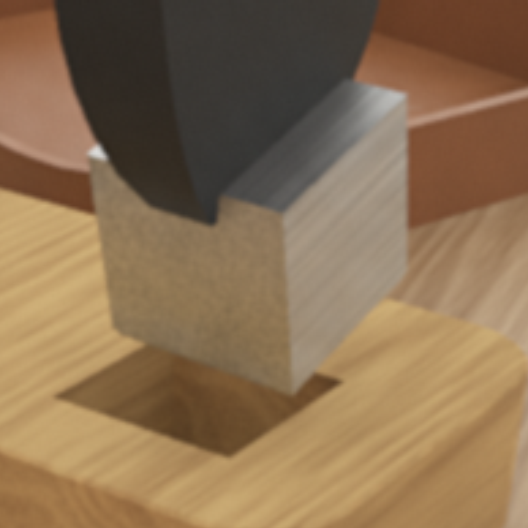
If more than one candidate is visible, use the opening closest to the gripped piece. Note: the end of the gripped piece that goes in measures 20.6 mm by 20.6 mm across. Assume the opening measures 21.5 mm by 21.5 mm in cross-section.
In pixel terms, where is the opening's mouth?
(200, 389)
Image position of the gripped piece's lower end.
(260, 308)
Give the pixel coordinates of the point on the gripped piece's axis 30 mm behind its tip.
(240, 24)
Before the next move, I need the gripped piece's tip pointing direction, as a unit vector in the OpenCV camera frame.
[0.11, 0.68, 0.73]
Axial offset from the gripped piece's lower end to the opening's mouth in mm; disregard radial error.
10.0 mm
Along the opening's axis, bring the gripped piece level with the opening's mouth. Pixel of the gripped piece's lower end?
(254, 401)
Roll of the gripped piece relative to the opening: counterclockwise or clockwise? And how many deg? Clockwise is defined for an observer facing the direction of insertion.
0°
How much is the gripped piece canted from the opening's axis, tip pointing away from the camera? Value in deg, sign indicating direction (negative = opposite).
14
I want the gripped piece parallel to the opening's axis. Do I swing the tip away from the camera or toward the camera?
Toward
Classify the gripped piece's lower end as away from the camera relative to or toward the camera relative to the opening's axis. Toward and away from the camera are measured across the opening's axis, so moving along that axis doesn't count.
Toward
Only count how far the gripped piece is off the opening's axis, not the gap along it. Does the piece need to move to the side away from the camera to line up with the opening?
Yes
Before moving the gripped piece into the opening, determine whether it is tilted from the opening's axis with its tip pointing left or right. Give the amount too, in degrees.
Right, 6°
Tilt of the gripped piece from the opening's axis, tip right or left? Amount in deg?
Right, 6°
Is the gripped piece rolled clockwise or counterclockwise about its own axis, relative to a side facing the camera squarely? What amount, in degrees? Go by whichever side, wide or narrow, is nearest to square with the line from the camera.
Clockwise, 35°
